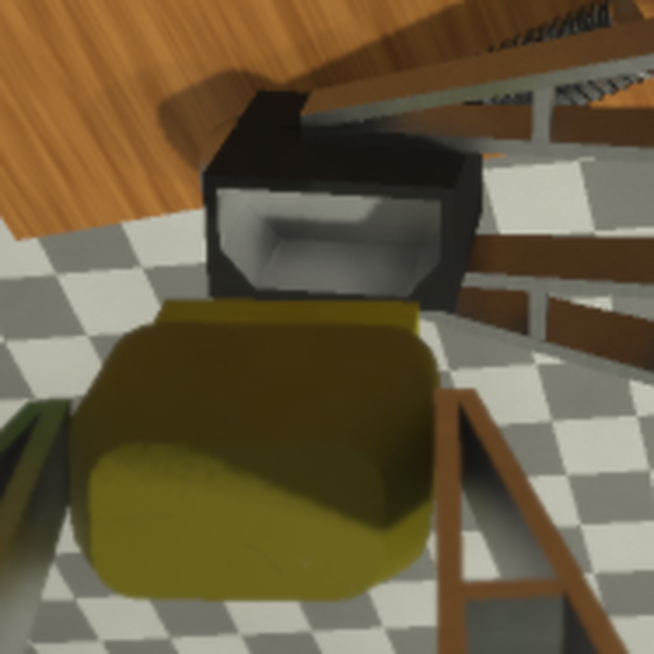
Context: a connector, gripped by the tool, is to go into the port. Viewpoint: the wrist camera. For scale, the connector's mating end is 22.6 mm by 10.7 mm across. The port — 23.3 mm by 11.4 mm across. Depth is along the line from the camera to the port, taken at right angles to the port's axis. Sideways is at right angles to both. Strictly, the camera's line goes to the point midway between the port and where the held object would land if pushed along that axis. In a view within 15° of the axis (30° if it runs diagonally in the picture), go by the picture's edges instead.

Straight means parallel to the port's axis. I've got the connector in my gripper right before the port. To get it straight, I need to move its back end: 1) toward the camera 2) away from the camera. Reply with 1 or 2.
2
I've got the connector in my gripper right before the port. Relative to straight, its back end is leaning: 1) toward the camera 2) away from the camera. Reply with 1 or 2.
1
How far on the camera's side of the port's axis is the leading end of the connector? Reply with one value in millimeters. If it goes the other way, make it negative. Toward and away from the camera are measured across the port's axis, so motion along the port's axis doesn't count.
2.4
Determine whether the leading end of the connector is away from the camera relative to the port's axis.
no
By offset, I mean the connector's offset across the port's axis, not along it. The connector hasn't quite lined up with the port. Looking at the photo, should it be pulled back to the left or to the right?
It should be pulled back to the left.
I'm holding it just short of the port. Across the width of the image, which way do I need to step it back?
To the left.
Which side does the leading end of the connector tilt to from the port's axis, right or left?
left
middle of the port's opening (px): (329, 244)
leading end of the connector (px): (294, 355)
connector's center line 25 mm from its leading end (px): (248, 491)
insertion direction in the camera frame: [0.06, -0.33, 0.94]
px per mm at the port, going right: 9.6
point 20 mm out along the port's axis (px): (284, 343)
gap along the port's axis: 24.7 mm
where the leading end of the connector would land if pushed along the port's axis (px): (349, 230)
